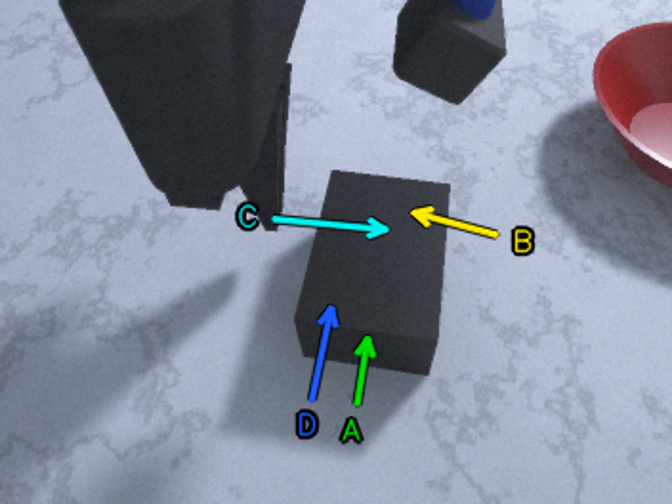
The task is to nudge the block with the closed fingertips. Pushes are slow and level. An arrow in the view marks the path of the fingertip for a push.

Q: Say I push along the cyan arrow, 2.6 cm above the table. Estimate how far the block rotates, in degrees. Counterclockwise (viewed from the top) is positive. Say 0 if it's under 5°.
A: -23
